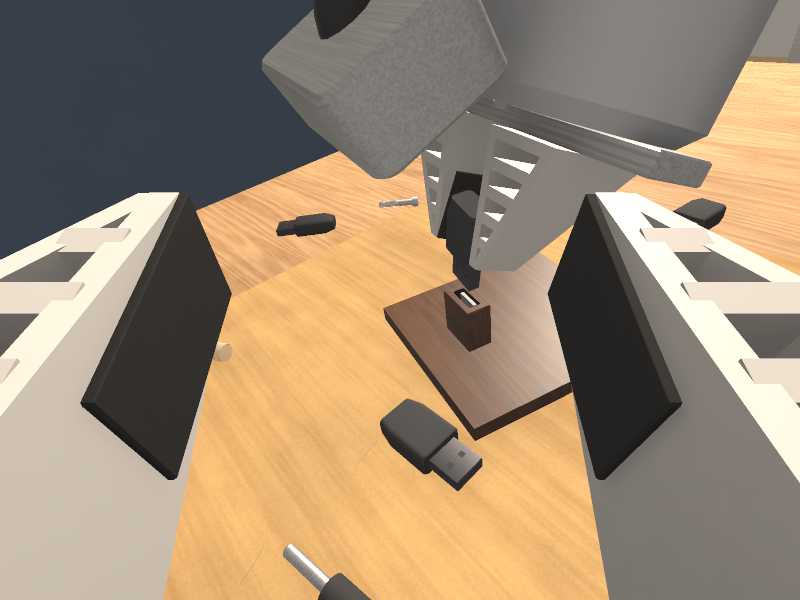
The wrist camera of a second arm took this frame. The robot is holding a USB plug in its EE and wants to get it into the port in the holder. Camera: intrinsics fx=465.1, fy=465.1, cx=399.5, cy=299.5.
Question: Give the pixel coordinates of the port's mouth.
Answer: (466, 297)
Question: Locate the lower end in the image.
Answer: (465, 279)
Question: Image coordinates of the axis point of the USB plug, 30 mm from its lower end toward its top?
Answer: (471, 214)
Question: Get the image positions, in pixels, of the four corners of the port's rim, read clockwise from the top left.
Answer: (452, 292), (463, 287), (480, 303), (469, 308)
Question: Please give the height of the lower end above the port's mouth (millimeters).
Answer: 8.6 mm
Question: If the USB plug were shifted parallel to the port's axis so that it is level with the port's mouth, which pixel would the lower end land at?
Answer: (466, 298)
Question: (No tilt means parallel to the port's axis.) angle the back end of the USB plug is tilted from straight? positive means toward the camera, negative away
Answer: +9.8°
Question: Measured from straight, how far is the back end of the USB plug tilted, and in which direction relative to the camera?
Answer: 9.8°, toward the camera
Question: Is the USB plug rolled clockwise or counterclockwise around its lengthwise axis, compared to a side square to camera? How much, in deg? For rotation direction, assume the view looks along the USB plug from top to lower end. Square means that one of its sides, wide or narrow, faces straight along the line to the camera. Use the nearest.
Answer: Counterclockwise, 35.0 degrees
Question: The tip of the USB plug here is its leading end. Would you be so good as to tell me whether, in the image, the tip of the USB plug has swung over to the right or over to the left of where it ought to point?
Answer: It has swung 5.9° over to the left.
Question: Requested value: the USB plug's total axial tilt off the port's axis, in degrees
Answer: 11.4 degrees
